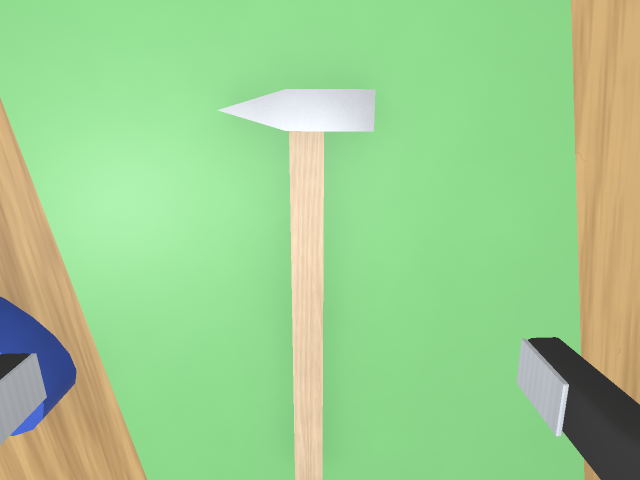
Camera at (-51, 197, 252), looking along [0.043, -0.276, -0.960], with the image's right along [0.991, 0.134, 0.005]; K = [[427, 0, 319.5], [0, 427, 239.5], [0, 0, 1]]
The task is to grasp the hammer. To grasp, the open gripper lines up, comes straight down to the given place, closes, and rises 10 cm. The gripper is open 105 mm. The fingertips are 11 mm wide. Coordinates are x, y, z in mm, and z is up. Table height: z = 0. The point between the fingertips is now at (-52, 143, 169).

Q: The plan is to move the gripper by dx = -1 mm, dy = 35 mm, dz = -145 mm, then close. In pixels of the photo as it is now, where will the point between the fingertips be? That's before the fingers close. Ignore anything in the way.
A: (309, 153)

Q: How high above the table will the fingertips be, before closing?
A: 24 mm

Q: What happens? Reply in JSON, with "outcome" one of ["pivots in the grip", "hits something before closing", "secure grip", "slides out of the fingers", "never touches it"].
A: {"outcome": "never touches it"}

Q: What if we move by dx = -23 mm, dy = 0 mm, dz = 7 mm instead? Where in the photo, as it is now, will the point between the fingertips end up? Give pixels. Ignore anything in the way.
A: (165, 375)

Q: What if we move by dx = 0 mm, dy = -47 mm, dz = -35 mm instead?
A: (273, 431)

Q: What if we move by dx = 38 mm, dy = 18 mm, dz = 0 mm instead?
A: (468, 314)

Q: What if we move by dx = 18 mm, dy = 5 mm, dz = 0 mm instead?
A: (365, 358)

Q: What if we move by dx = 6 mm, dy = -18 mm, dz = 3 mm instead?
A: (296, 449)

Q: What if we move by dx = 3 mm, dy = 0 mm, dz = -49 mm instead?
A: (300, 284)

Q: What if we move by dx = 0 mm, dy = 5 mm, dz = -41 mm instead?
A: (292, 278)
